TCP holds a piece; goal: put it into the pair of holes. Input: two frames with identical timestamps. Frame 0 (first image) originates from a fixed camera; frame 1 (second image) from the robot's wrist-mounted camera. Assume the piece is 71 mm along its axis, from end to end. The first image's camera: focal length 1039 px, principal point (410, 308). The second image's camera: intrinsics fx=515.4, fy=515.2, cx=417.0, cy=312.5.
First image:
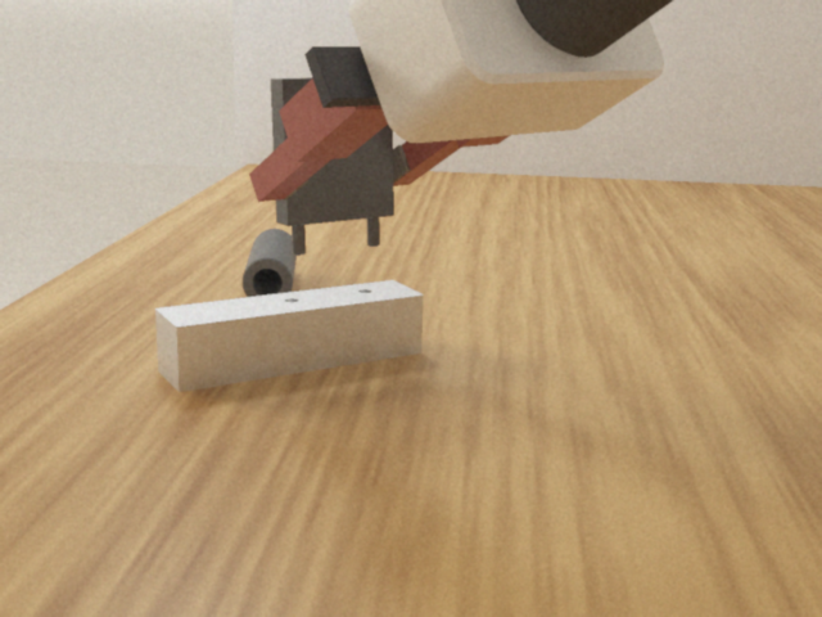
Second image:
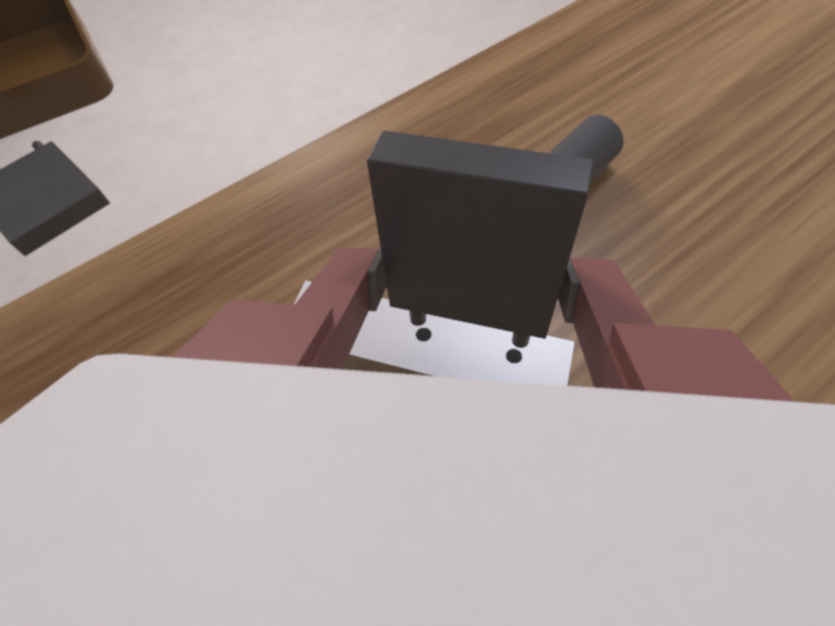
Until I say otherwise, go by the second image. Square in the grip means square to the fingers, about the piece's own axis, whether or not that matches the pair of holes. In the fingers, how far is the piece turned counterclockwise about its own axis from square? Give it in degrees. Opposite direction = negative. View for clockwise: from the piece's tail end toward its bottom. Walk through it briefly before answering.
Across its bottom, its midline runs from (410, 318) to (528, 343)
Square in the fingers, that would run from (408, 327) to (529, 334)
So it's rolled about 10° clockwise
So: -10
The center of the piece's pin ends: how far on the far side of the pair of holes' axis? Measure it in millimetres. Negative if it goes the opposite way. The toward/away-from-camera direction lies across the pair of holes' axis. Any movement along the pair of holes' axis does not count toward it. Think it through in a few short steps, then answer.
The second image: bottom at (468, 330), pair of holes at (468, 345)
The first image: bottom at (337, 250), pair of holes at (329, 295)
Let g be the gap along the axis, d the offset away from the second image's camera, and s the offset to the right in the second image
s ≈ -0.2 mm
In the second image it looks 4.8 mm out along the axis: 0.47 g + 0.88 d = 4.8
In the first image it looks 19.2 mm out along the axis: 0.96 g + 0.21 d + 0.16 s = 19.2
Solving: g = 21.3 mm, d = -5.9 mm
So: -5.9
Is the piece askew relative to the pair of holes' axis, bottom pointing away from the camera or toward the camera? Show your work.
Bottom at (468, 330)
50 mm back along its center line: (474, 225)
If it were straight, that would be at (473, 233)
The difference has a component of 9.1 px away from the camera
At about 3.02 px/mm, that's 9.1 / 3.02 = 3.0 mm
Its tail end leans asin(3.0 / 50) = 3° that way, so its bottom points toward the camera
So: Toward
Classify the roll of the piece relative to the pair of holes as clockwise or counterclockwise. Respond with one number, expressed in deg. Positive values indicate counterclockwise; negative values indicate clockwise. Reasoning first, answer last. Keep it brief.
Across its bottom, its midline runs from (410, 318) to (528, 343)
Matched to the pair of holes, that would run from (410, 317) to (528, 344)
So it's rolled about 1° counterclockwise
So: 1
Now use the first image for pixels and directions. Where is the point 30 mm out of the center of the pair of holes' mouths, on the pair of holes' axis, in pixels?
(329, 227)
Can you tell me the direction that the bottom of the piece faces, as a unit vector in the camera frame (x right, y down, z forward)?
[0.01, 0.97, 0.23]
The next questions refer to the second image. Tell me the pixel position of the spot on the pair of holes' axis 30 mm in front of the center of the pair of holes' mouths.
(470, 302)
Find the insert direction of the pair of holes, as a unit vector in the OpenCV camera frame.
[0.06, 0.52, 0.85]
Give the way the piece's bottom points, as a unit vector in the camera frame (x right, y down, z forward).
[0.05, 0.57, 0.82]
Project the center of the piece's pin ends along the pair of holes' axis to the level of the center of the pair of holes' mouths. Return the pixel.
(466, 358)
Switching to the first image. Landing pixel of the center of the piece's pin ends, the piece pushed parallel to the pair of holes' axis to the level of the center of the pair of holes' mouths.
(336, 298)
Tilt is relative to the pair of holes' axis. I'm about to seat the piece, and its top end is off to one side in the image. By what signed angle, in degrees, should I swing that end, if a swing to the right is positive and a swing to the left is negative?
2°
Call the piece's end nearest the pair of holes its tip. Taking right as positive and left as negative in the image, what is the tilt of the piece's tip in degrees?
2°
